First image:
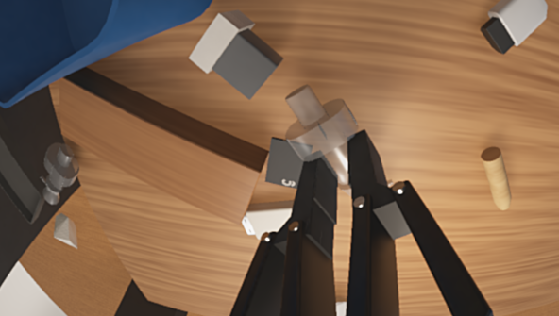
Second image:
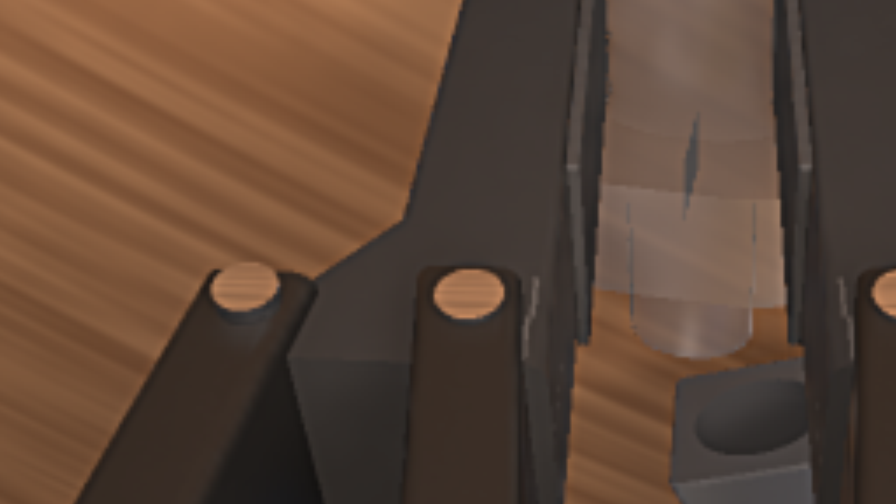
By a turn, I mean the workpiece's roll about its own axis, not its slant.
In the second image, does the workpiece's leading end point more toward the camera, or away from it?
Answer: away

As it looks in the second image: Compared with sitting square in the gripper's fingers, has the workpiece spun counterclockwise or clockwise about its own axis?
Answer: clockwise

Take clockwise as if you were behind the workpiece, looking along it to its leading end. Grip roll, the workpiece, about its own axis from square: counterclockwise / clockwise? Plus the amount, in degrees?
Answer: clockwise, 10°

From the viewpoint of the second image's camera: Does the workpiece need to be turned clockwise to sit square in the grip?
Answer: no

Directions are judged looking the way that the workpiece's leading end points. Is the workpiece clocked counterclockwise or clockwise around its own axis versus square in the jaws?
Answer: clockwise
